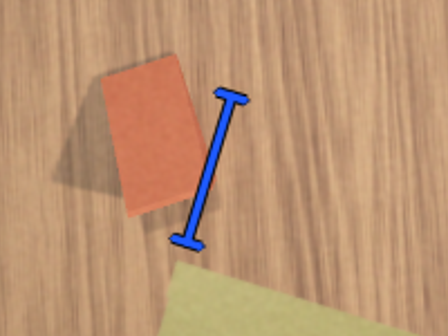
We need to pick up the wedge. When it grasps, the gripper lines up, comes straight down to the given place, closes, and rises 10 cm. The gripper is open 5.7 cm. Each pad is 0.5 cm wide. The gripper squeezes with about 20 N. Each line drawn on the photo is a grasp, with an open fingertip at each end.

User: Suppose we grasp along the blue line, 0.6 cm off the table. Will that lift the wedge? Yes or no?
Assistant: No
